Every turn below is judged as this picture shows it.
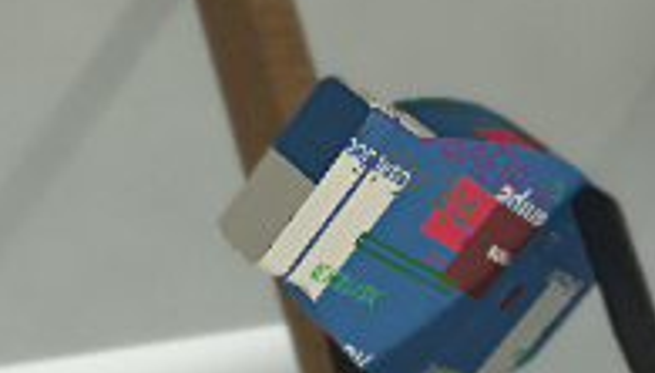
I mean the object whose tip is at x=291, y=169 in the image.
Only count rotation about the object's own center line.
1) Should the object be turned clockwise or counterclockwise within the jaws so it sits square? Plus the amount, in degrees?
Clockwise, 32°
